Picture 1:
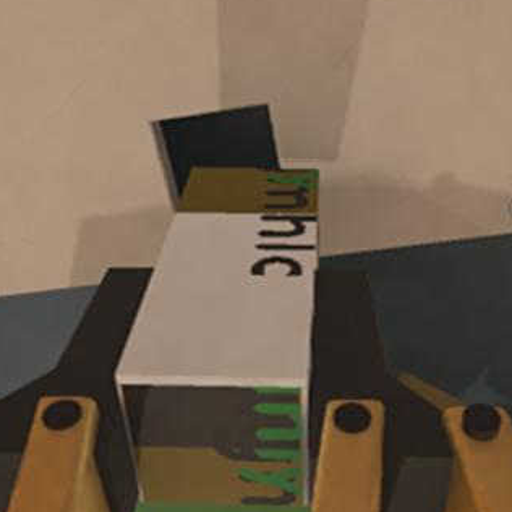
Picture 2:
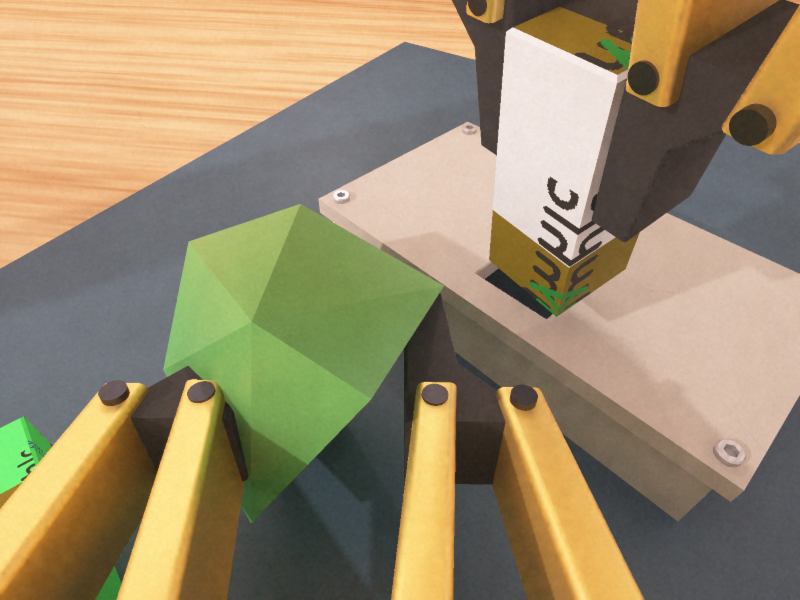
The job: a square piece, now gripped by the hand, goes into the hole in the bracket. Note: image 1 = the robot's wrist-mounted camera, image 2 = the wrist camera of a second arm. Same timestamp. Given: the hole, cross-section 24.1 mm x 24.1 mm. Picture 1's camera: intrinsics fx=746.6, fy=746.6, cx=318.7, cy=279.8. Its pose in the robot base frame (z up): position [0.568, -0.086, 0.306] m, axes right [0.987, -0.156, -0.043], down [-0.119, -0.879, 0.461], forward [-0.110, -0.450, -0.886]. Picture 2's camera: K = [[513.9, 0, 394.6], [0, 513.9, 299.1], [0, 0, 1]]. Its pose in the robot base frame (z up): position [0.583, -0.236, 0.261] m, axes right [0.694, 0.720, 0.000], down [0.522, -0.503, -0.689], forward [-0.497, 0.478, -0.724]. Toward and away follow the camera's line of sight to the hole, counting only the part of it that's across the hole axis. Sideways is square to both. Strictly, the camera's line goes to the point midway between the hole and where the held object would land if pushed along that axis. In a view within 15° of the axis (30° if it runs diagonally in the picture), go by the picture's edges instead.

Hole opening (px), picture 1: [221, 170]
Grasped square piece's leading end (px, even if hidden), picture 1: [258, 221]
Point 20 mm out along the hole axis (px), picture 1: [204, 206]
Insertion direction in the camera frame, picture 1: [0.04, -0.46, 0.89]
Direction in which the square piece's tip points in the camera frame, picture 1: [0.03, -0.57, 0.82]
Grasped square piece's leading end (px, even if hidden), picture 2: [555, 266]
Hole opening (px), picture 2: [535, 273]
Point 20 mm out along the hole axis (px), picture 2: [551, 217]
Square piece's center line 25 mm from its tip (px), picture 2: [572, 188]
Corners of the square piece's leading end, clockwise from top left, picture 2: [492, 262], [554, 224], [620, 270], [556, 315]
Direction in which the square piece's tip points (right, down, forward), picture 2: [0.09, 0.62, 0.78]
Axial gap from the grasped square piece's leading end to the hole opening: 12.8 mm
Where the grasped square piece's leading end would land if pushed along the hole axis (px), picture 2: [544, 300]
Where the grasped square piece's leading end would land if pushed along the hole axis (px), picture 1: [265, 197]
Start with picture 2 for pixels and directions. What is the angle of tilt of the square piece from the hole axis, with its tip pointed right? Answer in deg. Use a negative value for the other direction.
3
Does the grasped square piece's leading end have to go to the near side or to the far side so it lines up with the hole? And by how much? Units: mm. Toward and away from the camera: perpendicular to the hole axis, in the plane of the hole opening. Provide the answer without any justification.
9.8 mm to the far side
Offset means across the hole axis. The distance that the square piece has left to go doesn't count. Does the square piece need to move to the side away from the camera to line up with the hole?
Yes
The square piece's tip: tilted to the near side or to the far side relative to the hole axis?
Far side
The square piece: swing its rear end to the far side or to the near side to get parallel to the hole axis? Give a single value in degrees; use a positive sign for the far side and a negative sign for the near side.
6
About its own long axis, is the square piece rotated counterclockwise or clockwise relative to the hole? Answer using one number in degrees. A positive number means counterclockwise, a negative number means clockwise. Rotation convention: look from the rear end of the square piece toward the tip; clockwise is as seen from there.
-9
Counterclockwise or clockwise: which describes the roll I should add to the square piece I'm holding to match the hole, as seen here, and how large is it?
Counterclockwise, 9°.
